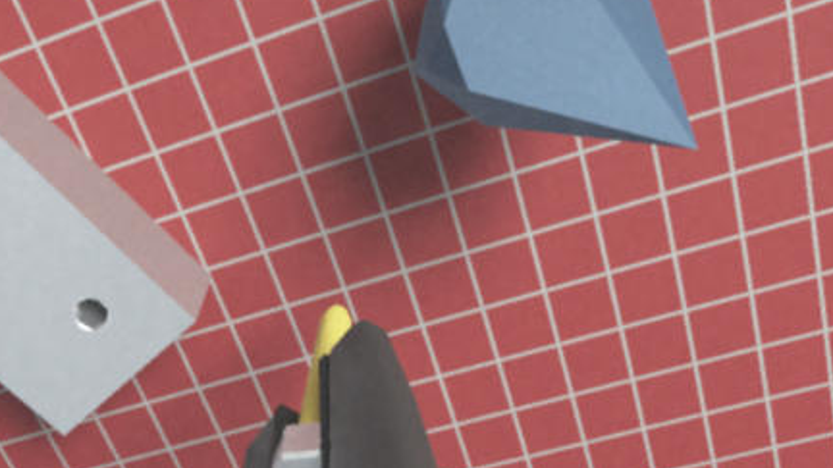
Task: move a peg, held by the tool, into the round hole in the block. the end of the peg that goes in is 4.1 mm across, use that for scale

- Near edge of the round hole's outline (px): (94, 300)
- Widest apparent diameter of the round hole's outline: 34 px
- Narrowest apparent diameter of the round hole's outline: 29 px
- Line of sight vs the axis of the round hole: 31°
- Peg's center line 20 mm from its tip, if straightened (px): (327, 390)
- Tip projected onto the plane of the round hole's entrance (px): (337, 314)
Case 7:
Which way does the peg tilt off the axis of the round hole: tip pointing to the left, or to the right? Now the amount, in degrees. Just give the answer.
Right, 1°
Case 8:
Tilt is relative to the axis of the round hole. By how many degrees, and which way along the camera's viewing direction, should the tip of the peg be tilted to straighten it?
2° away from the camera
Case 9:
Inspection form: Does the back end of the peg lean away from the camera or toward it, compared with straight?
The back end leans 2° away from the camera.
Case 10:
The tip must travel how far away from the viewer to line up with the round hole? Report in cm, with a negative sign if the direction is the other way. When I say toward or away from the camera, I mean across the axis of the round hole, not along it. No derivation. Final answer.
+1.25
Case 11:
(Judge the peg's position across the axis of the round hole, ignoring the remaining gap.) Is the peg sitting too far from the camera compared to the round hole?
No
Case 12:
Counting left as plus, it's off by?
-31.3 mm
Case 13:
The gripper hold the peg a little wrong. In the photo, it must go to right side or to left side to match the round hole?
Left side
